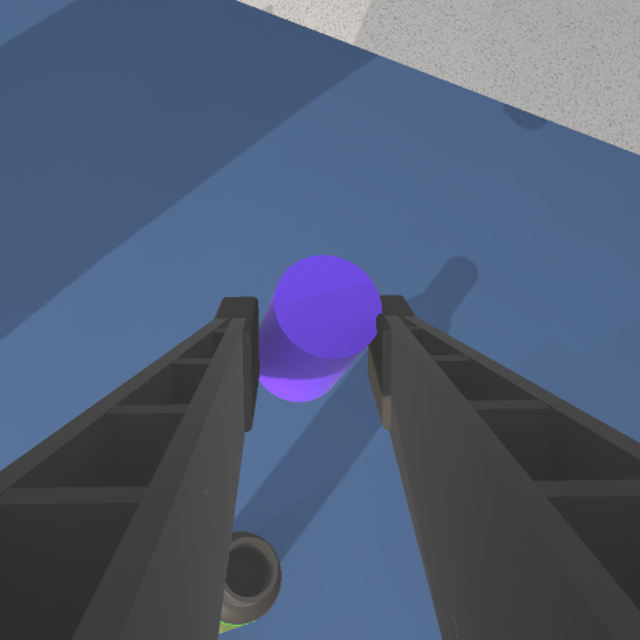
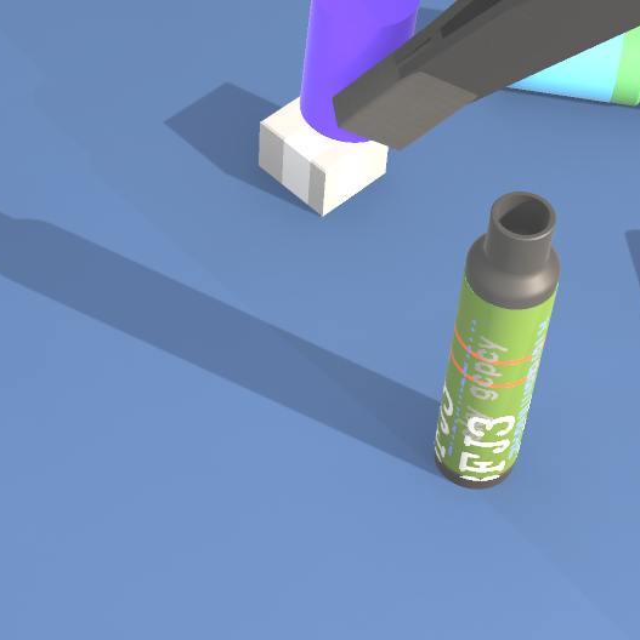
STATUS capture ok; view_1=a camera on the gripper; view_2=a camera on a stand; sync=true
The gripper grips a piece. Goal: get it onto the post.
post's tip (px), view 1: (248, 568)
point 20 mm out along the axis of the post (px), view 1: (261, 558)
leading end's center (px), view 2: (349, 107)
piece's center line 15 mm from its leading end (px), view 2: (357, 52)
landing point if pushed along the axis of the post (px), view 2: (340, 215)
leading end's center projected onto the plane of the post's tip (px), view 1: (273, 401)
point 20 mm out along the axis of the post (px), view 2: (536, 150)

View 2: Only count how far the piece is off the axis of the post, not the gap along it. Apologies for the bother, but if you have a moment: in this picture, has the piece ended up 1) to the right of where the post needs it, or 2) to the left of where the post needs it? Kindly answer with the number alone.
2

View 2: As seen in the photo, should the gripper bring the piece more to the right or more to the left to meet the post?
It should bring it more to the right.

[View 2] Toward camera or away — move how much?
7 mm away from the camera.

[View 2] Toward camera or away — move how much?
7 mm away from the camera.

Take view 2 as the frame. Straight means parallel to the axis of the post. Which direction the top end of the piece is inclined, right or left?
It is inclined to the right.

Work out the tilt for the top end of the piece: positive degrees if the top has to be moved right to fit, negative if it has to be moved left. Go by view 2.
-2°
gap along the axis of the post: 33 mm
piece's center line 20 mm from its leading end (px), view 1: (316, 324)
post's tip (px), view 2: (523, 214)

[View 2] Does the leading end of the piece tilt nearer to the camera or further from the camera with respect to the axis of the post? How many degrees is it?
1 deg nearer
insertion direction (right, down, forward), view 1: [-0.19, 0.50, 0.84]
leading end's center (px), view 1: (296, 356)

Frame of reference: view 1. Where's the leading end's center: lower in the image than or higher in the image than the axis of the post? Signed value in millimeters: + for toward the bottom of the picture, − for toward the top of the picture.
-39

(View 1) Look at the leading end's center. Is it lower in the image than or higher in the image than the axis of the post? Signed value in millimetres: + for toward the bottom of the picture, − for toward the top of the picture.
-39
